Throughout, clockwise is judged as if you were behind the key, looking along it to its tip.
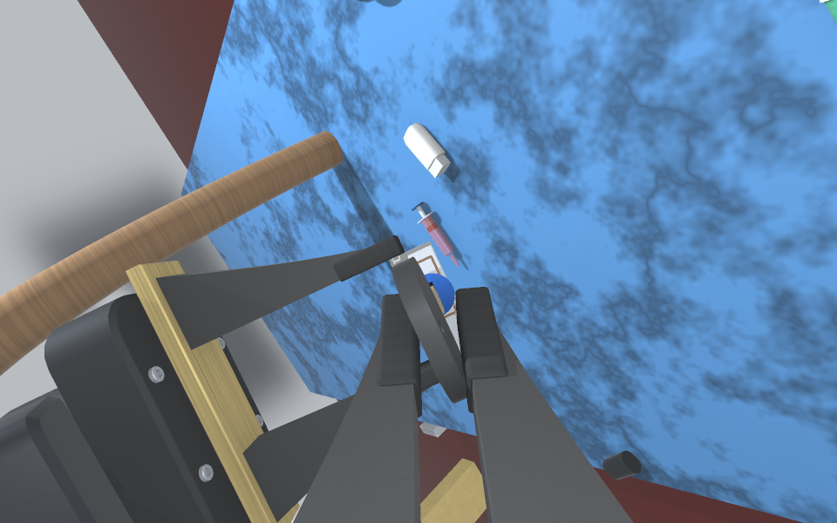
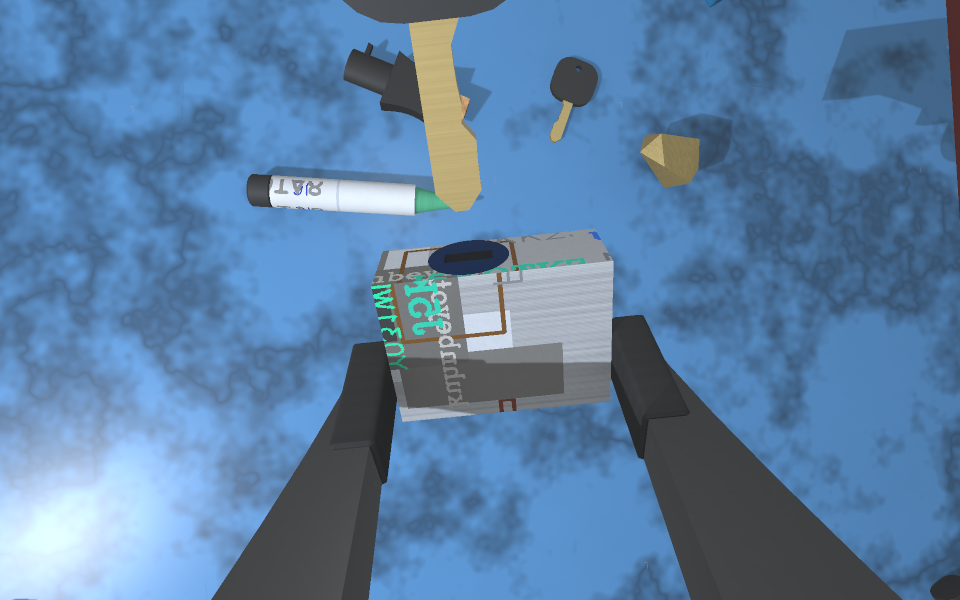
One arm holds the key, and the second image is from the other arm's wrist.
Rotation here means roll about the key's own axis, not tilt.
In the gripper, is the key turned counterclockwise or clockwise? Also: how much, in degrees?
Counterclockwise, 20°

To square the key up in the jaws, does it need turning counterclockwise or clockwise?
Clockwise
